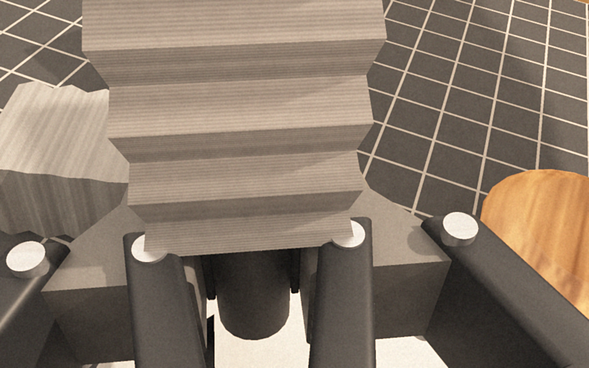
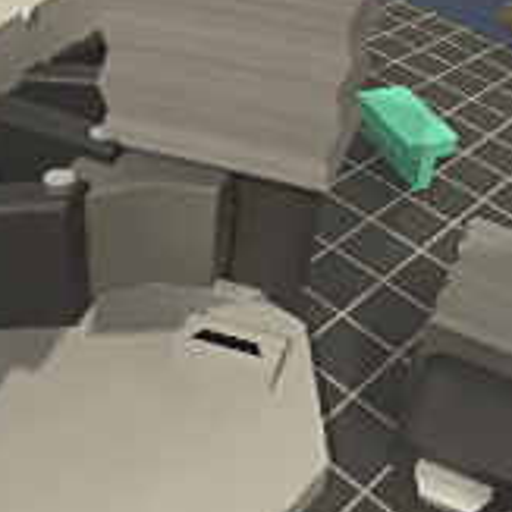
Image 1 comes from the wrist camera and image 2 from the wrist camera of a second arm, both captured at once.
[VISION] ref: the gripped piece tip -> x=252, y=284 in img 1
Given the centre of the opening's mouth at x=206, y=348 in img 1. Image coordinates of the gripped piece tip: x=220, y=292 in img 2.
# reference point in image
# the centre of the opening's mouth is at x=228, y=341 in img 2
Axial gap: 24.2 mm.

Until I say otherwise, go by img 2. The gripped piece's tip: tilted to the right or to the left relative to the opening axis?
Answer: Left
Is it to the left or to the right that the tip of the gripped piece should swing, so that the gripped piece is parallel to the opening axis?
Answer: Right
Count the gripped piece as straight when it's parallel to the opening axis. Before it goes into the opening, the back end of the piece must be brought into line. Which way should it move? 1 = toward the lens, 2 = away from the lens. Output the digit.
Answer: 1
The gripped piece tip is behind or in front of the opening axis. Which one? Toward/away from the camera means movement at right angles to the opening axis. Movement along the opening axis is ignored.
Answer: In front
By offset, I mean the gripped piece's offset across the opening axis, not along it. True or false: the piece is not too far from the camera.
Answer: True
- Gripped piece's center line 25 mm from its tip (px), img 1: x=247, y=198
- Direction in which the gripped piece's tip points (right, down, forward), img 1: [-0.02, 0.69, 0.73]
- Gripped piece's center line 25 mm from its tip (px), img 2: x=230, y=182
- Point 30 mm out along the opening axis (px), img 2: x=233, y=241
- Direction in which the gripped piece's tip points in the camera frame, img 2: [-0.10, 0.71, 0.70]
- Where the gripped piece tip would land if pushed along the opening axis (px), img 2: x=217, y=370
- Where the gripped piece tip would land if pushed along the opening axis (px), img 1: x=245, y=345
